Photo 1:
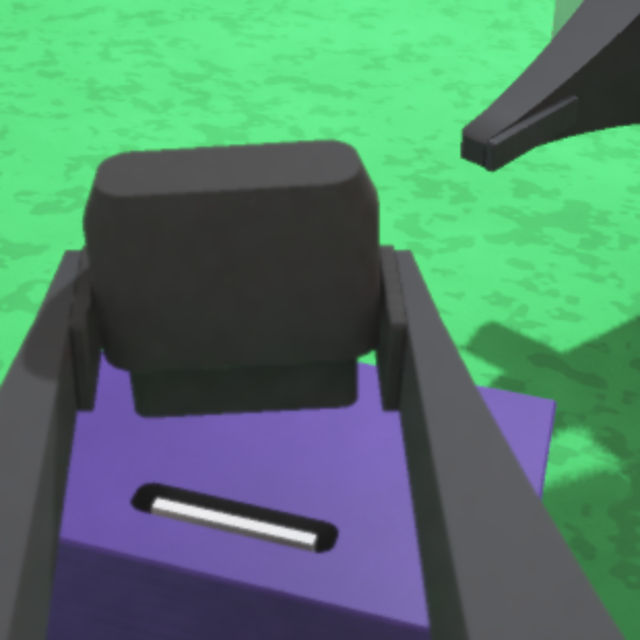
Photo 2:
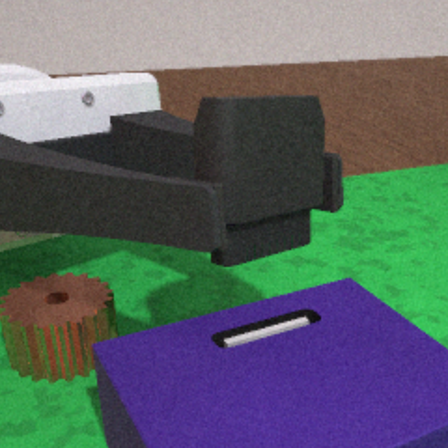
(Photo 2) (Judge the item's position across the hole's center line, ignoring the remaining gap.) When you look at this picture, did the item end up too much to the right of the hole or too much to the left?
left
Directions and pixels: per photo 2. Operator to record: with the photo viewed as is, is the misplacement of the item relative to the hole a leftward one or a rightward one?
Leftward
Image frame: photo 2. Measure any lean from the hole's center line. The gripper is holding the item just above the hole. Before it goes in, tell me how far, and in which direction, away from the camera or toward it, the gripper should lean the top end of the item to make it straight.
10 degrees, toward the camera
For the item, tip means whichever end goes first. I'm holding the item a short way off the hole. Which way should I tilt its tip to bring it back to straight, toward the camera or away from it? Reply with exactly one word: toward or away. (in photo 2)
away
